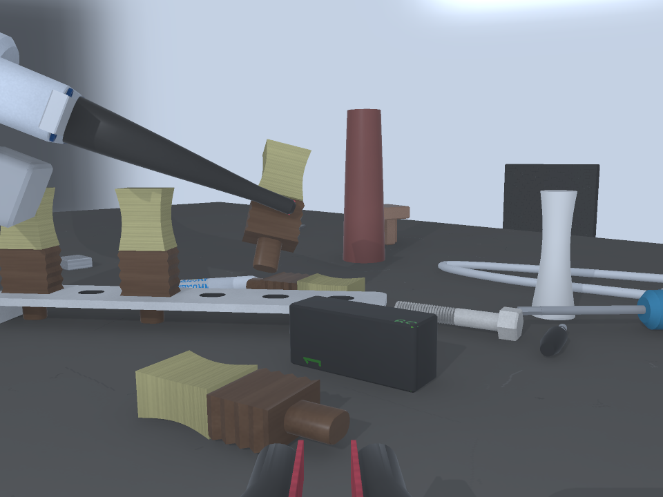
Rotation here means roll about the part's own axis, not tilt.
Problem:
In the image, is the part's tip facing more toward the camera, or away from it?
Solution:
toward

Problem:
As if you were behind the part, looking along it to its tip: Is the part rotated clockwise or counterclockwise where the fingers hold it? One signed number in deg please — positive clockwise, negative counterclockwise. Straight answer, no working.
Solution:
+7
